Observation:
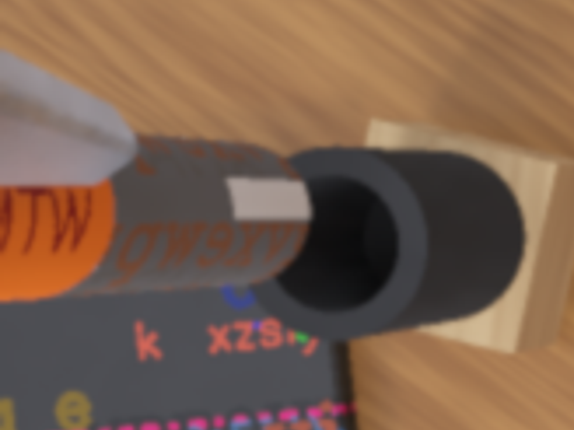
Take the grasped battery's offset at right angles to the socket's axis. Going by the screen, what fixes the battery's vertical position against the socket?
Bring it lower

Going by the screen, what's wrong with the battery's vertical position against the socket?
It's high

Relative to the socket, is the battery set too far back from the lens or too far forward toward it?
Too far back from the lens, 1.8 mm.

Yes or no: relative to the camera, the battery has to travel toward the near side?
Yes
